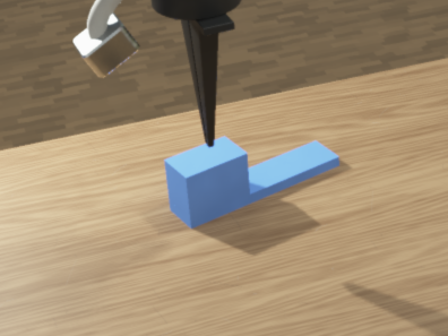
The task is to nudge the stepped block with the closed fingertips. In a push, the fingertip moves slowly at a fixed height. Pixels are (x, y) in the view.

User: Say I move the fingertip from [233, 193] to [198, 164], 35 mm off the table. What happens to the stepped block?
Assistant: It slides, and turns clockwise by about 25° (seen from above).
